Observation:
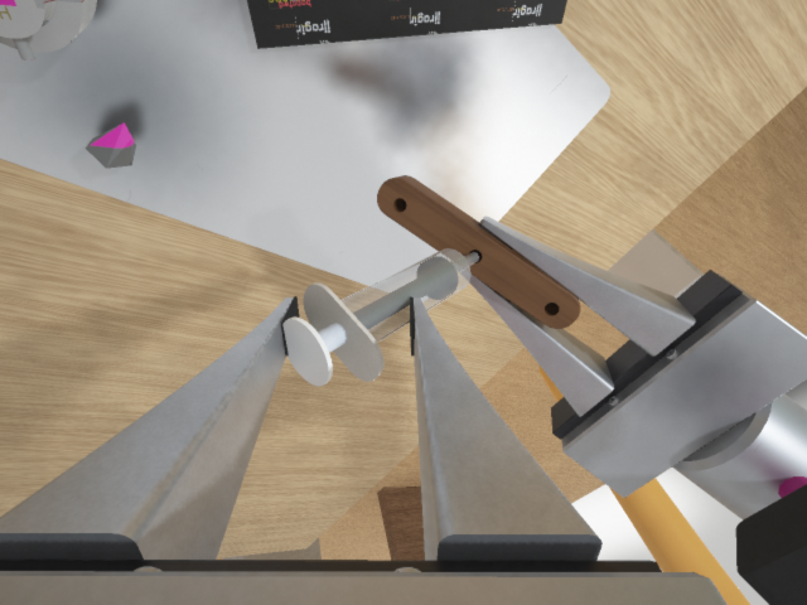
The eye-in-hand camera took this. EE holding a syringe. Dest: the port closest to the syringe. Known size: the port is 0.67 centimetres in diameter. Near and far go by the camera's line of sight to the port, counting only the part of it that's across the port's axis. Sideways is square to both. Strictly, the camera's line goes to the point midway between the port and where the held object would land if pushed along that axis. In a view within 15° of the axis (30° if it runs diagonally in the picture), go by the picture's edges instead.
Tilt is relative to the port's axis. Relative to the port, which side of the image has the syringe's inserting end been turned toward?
Right
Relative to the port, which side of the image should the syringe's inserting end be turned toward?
Left
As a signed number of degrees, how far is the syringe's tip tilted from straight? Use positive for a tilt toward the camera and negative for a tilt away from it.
+17°
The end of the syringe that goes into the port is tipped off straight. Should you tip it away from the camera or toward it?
away
